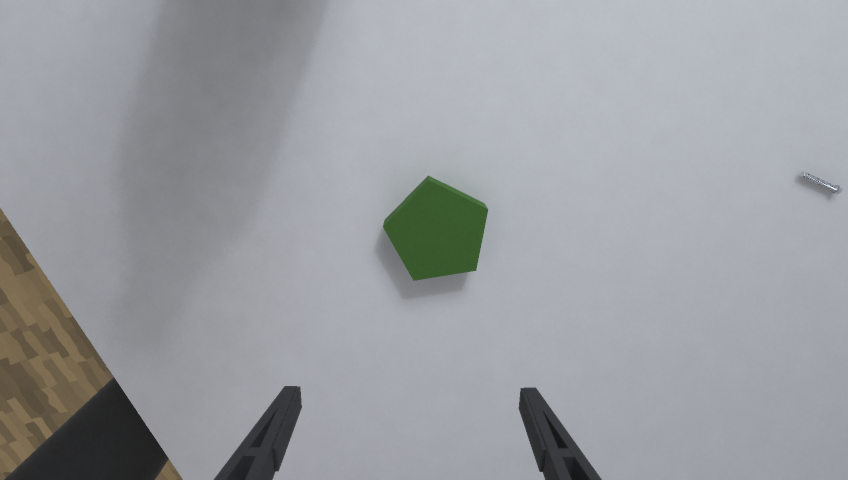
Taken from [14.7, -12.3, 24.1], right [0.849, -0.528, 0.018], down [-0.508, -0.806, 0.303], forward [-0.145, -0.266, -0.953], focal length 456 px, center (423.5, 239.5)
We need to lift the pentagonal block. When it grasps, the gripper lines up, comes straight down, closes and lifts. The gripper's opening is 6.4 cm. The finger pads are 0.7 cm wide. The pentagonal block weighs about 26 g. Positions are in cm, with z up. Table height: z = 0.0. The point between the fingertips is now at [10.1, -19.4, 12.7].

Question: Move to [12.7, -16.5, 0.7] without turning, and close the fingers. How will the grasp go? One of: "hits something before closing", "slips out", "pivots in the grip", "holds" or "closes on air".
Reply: slips out

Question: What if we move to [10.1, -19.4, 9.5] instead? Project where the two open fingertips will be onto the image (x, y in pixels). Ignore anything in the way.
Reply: [322, 339] and [499, 341]

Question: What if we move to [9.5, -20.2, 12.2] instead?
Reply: [303, 415] and [509, 416]

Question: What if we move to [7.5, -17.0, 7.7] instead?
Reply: [241, 303] and [405, 305]

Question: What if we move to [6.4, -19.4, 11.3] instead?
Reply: [220, 421] and [413, 422]
